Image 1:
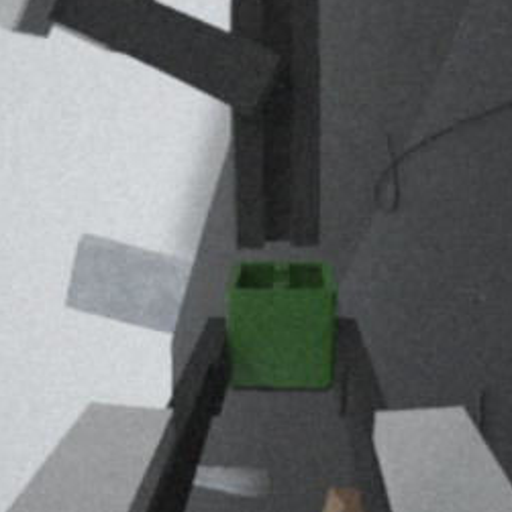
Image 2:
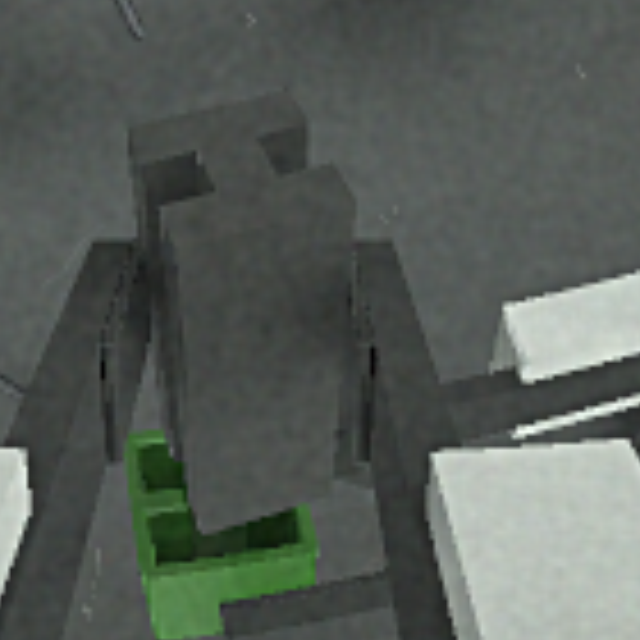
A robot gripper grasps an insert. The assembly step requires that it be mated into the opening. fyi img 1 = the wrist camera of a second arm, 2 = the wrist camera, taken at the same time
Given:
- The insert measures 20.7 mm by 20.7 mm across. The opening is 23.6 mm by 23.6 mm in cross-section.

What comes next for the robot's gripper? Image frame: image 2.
Roll the insert 9° clockwise, as seen from its rear end. Shift the insert 4.7 mm left and 1.6 mm farther from the camera. Then push it straight in.
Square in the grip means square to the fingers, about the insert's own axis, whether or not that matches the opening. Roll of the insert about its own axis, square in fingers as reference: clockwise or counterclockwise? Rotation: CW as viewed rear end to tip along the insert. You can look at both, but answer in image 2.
Counterclockwise
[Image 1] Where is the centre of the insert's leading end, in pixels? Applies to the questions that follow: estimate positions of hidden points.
(273, 238)
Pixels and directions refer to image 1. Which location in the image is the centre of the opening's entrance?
(281, 275)
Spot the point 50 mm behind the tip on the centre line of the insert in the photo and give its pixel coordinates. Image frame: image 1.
(271, 49)
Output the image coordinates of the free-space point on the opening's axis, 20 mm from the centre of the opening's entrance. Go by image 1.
(281, 205)
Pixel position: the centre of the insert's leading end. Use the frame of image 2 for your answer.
(244, 462)
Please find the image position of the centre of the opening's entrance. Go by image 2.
(216, 491)
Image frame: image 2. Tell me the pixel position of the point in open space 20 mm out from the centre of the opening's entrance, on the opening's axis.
(211, 428)
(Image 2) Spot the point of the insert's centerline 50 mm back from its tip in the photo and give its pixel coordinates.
(239, 253)
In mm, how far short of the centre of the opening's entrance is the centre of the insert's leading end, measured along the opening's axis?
11.8 mm
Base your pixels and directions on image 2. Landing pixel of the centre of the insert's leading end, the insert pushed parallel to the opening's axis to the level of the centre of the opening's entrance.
(245, 498)
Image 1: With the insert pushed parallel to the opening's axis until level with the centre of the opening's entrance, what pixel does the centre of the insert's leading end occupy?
(273, 279)
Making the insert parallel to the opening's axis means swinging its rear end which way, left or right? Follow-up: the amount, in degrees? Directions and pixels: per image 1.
0°
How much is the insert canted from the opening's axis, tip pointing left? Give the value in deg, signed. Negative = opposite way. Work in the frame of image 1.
0
